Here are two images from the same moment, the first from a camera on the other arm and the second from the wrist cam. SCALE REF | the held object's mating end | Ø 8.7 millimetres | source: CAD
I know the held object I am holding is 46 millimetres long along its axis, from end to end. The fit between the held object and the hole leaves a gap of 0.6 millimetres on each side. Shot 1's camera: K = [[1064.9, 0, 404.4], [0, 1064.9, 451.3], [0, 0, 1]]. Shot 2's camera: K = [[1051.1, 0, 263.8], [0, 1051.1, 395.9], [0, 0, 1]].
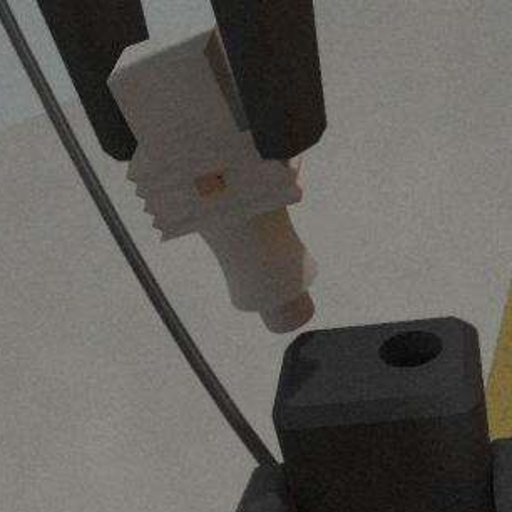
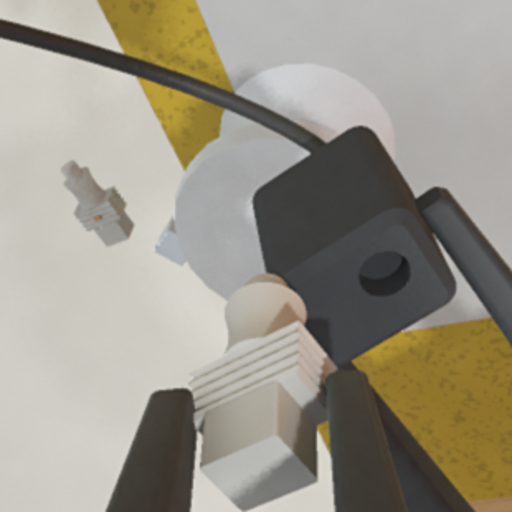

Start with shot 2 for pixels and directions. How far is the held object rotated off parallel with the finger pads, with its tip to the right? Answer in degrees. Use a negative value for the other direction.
2
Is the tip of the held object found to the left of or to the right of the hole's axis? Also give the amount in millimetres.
Left, 22.3 mm
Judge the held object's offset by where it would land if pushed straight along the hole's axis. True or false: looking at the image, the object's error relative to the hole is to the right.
False
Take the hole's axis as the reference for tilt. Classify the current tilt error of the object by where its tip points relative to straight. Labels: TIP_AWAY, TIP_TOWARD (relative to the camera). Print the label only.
TIP_TOWARD
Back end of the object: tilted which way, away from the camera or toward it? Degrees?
Away from the camera, 6°
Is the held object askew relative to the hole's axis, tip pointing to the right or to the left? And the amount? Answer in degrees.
Right, 9 degrees
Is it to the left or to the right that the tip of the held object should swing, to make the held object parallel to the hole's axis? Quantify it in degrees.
Left, 9 degrees
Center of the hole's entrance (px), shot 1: (410, 348)
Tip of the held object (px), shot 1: (291, 317)
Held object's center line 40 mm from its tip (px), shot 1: (183, 92)
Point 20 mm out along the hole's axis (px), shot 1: (391, 232)
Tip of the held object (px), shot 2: (266, 291)
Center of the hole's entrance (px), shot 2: (384, 274)
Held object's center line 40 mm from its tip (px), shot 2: (260, 445)
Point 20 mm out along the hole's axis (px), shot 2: (406, 331)
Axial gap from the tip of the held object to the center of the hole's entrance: 0.9 mm
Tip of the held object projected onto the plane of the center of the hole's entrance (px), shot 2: (265, 288)
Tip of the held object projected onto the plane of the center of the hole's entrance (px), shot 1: (292, 322)
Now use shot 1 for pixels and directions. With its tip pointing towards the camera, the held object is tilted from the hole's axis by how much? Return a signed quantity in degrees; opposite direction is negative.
-1
